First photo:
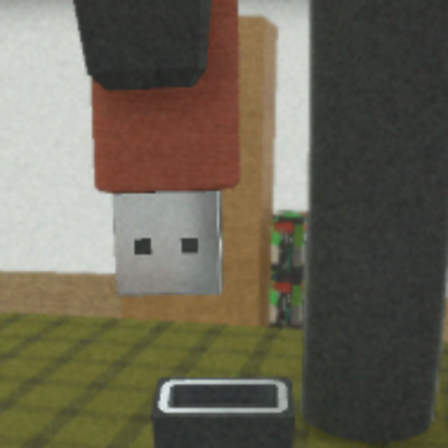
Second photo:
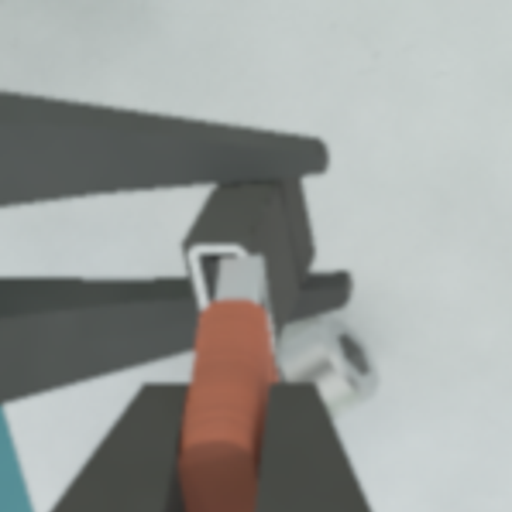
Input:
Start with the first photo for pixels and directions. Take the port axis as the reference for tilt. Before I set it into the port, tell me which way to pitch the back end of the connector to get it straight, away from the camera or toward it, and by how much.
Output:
Toward the camera by 12°
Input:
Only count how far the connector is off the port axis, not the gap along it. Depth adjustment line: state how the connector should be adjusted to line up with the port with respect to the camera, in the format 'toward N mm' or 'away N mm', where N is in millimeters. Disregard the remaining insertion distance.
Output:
toward 7.0 mm
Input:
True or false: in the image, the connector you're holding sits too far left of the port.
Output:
True
